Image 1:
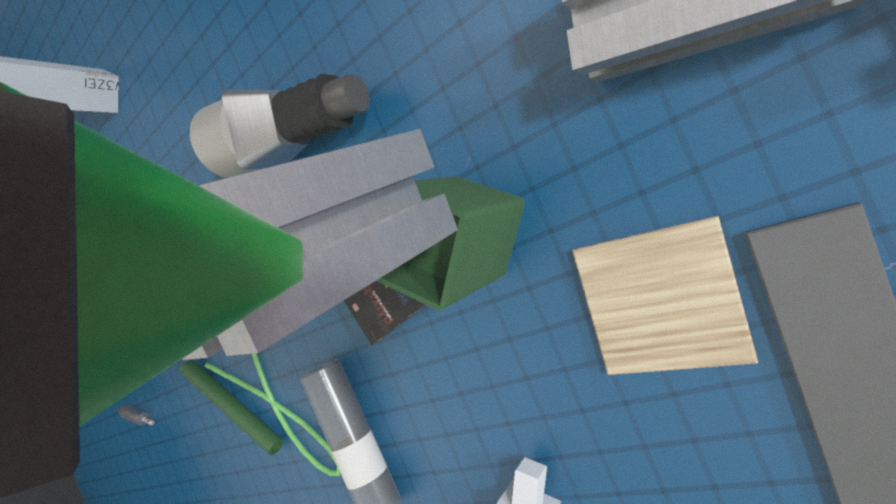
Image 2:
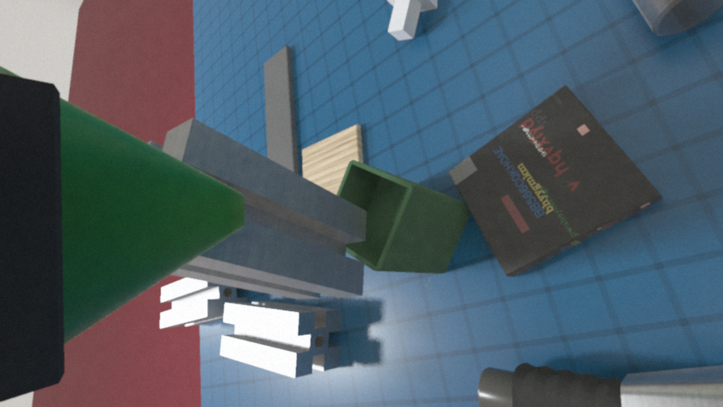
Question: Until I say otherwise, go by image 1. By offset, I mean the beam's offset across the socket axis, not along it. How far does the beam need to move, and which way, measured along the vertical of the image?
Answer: 16.8 mm toward the bottom
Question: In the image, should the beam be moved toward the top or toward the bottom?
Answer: Bottom
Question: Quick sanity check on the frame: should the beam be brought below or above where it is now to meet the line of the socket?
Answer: Below
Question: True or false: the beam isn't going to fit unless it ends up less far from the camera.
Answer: False
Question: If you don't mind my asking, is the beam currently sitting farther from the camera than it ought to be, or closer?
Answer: closer
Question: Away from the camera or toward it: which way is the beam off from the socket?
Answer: toward
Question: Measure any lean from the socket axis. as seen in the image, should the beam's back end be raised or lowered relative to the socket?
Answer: it should be raised.
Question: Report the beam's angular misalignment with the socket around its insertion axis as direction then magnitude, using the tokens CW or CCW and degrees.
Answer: CCW 32.2
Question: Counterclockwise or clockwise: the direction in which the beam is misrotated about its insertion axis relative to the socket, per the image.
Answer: counterclockwise
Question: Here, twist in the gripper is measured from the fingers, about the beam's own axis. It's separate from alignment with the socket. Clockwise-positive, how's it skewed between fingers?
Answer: -10.2°
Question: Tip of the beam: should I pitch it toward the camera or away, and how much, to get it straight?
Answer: Away, 3.9°
